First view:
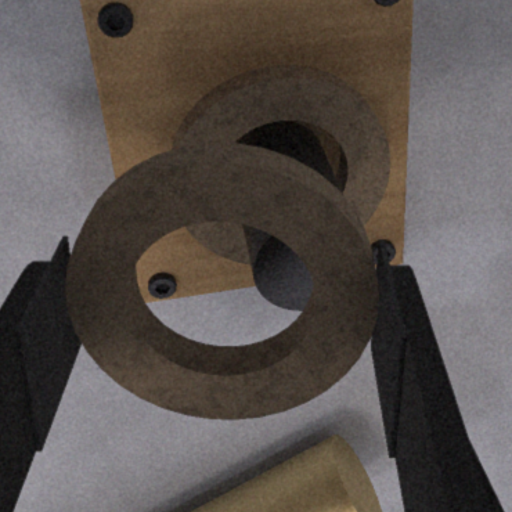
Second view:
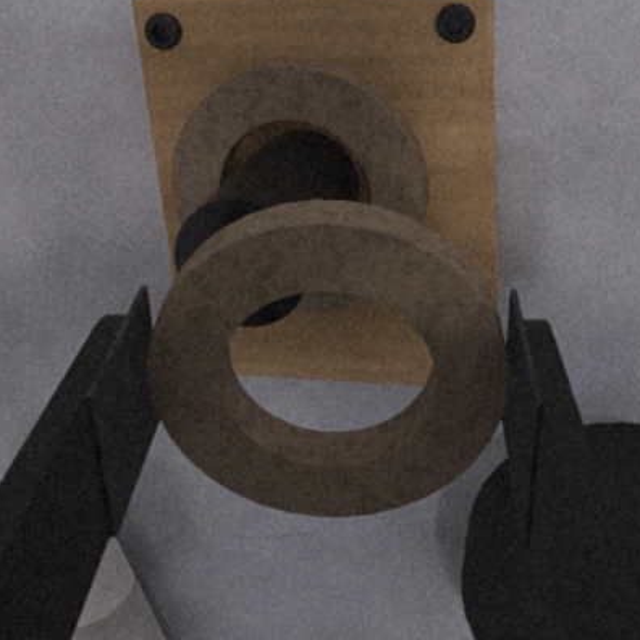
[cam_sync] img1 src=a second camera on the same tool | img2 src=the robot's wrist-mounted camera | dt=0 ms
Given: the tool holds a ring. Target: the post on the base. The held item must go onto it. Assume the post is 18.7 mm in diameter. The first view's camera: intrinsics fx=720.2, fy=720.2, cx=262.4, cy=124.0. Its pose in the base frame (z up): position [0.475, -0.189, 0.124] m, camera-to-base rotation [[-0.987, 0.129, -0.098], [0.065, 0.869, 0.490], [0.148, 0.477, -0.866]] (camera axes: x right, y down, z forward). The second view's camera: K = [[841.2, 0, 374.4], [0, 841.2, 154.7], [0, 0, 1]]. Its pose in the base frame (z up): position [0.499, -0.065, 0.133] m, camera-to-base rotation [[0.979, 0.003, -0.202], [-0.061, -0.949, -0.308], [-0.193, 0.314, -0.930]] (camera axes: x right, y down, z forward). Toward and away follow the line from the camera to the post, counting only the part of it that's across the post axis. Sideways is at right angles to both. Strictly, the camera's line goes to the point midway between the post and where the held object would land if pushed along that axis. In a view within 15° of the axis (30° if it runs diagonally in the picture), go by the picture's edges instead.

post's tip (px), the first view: (310, 266)
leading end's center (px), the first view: (225, 275)
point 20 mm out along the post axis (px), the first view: (341, 362)
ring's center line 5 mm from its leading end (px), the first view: (222, 297)
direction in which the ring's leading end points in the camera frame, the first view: [0.02, -0.40, 0.91]
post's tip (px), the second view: (240, 265)
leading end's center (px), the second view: (331, 351)
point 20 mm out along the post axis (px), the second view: (178, 343)
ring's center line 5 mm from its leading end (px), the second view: (328, 377)
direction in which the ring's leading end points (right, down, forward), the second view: [0.02, -0.40, 0.91]
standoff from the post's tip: 7.8 mm
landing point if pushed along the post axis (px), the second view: (345, 320)
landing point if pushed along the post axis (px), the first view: (219, 241)
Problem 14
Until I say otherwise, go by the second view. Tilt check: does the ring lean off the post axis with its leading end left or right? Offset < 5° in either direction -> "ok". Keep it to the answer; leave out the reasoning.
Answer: left
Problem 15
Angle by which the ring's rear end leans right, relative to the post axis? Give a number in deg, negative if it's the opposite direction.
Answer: 11
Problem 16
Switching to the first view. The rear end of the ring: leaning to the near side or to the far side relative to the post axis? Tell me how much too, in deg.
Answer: 7° to the near side
